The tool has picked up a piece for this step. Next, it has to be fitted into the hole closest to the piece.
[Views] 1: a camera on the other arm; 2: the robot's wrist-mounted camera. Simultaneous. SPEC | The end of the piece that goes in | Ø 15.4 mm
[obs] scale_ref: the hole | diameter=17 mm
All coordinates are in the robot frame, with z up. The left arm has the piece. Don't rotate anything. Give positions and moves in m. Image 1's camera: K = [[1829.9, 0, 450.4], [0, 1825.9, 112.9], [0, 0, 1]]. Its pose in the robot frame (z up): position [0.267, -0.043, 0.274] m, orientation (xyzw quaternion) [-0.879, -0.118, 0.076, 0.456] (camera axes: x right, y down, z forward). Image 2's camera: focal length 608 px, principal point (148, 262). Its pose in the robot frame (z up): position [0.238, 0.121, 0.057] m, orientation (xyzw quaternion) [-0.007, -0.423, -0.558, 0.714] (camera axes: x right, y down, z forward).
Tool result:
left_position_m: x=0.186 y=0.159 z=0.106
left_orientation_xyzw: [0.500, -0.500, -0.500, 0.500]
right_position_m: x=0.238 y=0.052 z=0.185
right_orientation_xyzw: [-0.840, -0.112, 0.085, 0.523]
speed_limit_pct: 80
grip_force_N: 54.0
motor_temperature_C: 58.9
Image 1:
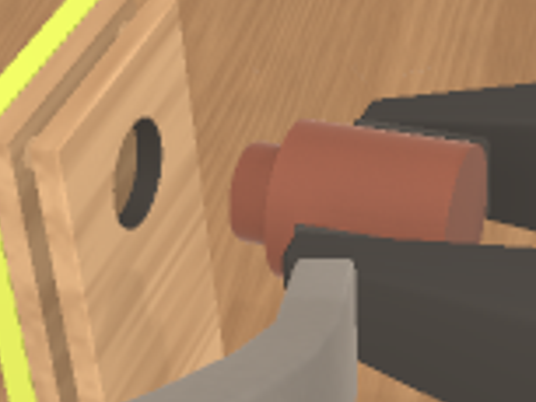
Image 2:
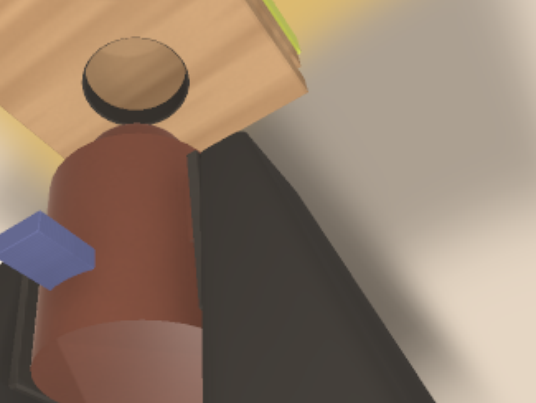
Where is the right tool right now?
x=0.238 y=0.052 z=0.185

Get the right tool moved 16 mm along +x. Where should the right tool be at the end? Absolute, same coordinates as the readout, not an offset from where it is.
x=0.254 y=0.052 z=0.185
